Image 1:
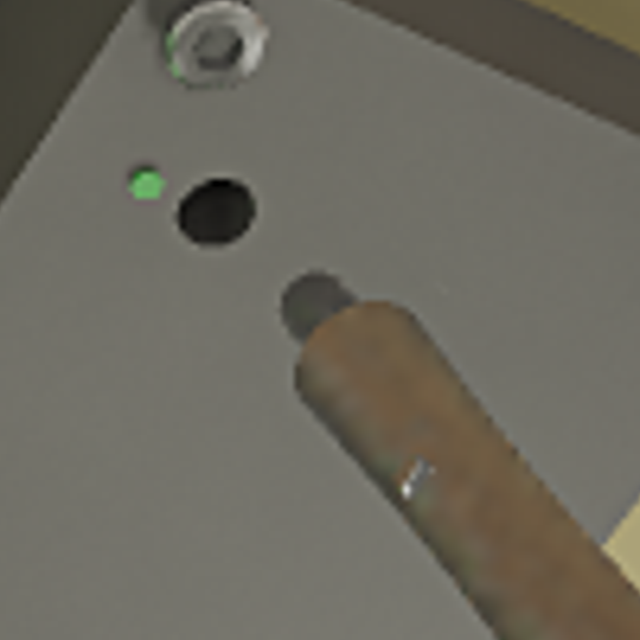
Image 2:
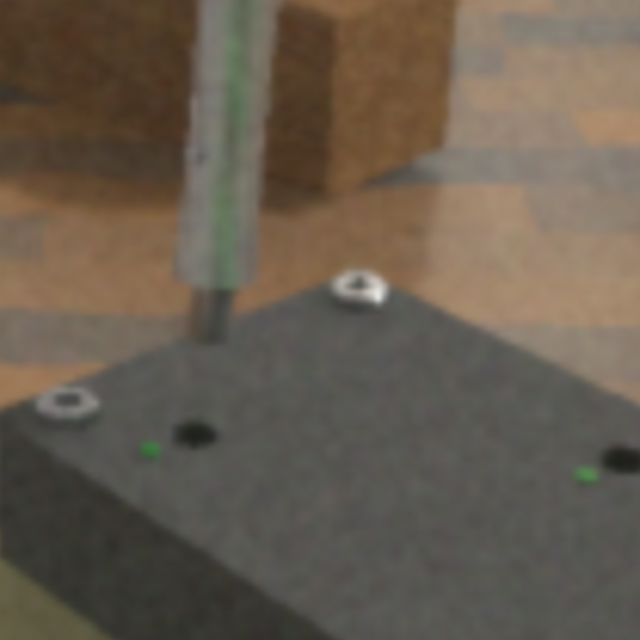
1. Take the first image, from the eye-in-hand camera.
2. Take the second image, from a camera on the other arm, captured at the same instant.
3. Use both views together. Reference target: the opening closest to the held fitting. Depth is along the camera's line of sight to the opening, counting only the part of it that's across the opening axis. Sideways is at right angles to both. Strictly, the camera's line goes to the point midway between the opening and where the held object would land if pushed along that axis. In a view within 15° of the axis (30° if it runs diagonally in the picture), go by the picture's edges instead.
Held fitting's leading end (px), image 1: (309, 299)
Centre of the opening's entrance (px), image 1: (216, 213)
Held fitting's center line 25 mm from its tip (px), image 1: (525, 565)
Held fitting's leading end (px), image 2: (208, 338)
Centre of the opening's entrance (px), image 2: (192, 434)
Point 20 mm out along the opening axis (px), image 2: (196, 252)
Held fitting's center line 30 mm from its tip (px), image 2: (235, 34)
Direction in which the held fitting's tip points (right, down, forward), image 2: [-0.05, 0.92, 0.38]
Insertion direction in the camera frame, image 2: [0.03, 0.86, 0.51]
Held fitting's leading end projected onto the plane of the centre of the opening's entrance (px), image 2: (206, 420)
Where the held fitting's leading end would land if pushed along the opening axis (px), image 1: (265, 215)
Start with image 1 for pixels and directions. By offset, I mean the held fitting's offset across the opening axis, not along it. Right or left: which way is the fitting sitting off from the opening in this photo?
right
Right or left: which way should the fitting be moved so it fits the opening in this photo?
left
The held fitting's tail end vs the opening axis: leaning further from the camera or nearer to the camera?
Further
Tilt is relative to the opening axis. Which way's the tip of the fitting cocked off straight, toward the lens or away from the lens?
Toward
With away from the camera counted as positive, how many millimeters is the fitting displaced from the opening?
1.7 mm
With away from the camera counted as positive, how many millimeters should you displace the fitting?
-1.7 mm
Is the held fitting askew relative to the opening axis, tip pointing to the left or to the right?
Left
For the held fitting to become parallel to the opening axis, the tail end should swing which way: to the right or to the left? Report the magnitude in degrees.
Left, 8 degrees
